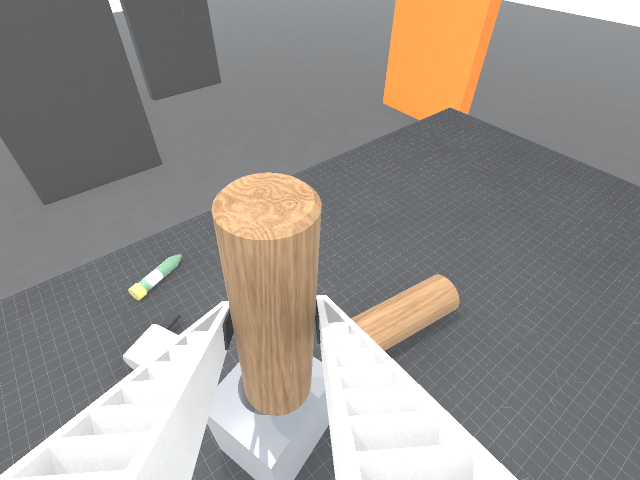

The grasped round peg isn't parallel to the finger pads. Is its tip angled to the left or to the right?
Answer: left
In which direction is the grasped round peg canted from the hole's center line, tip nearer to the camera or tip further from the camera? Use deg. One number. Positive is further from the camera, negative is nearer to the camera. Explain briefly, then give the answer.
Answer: If it were straight, the grasped round peg would be seen about 25° from end-on
It's seen about 27° from end-on
Its tail end leans 27 - 25 = 2° further from the camera, so its tip points nearer to the camera
=> -2
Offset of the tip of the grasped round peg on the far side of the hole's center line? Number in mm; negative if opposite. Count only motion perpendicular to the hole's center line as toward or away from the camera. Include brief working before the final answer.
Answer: Tip at (278, 384), hole at (267, 384)
Gap along the axis ≈ 20.1 mm
Pushed straight in, it lands at (281, 402)
Its miss has a component of 20.9 px nearer to the camera
Scale that way ≈ 1.95 px/mm
Offset = 20.9 / 1.95 = 10.7 mm
=> -10.7
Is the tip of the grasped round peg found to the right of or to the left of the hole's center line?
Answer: right
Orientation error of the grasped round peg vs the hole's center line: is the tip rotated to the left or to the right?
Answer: left
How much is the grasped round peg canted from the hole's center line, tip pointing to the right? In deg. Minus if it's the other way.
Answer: -3
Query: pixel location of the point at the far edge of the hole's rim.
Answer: (263, 357)
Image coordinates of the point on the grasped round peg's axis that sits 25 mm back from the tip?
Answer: (276, 354)
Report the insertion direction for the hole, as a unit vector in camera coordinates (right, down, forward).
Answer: [0.00, 0.73, 0.69]
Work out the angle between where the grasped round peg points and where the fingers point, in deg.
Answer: 62
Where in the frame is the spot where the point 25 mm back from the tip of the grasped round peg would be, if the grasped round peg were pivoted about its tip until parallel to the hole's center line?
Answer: (273, 356)
